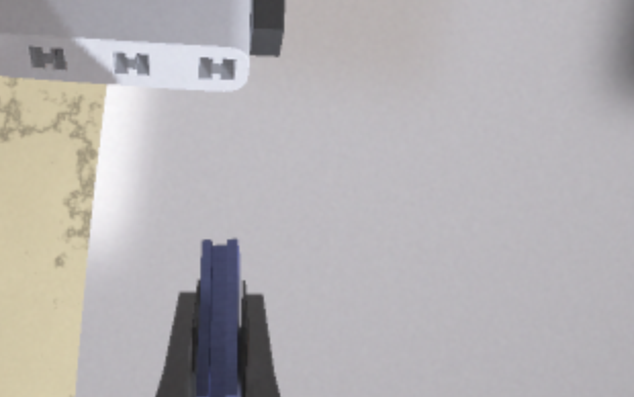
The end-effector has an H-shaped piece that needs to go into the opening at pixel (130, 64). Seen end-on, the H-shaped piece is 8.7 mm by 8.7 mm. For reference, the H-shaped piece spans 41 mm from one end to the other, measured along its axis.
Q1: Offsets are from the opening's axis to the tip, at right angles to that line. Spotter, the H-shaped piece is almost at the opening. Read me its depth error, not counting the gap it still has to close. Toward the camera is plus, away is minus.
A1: -3.6 mm
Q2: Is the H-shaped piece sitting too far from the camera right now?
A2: Yes
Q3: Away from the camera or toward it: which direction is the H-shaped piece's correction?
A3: Toward the camera.
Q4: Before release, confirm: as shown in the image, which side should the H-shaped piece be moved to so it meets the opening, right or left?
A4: Left
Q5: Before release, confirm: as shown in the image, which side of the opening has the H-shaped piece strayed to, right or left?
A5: Right
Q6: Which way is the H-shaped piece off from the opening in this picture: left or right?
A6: right
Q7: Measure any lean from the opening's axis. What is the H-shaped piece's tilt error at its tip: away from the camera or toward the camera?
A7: The tip is off by 9° away from the camera.
